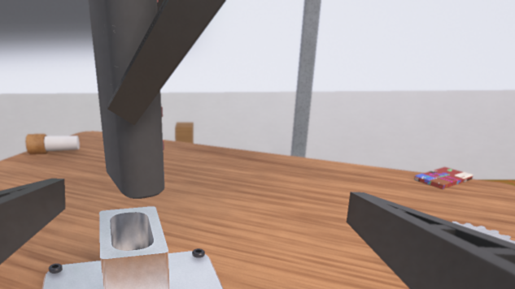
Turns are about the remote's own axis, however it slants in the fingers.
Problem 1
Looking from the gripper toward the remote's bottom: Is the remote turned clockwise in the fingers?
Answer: No
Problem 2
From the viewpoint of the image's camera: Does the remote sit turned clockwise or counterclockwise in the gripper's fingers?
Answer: Counterclockwise
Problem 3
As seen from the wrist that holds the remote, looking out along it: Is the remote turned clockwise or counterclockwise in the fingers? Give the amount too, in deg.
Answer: Counterclockwise, 12 degrees
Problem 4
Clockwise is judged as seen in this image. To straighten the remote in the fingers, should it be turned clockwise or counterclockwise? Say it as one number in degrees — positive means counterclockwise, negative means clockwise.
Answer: -12
